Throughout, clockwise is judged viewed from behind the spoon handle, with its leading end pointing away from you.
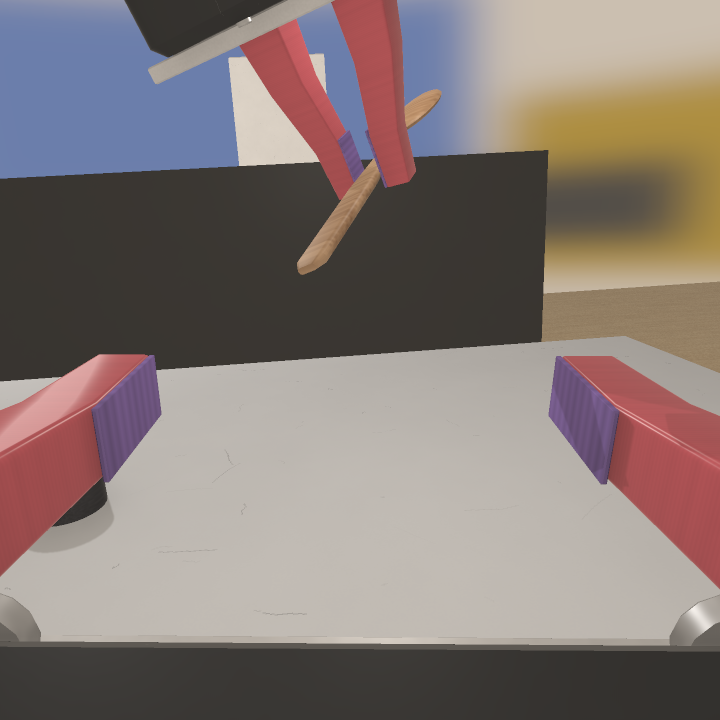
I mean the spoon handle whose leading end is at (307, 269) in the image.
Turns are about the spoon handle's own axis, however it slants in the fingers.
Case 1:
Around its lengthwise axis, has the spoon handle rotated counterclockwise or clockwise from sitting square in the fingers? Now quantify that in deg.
Clockwise, 10°
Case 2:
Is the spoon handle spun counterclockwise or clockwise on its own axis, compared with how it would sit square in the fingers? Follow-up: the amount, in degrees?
Clockwise, 10°
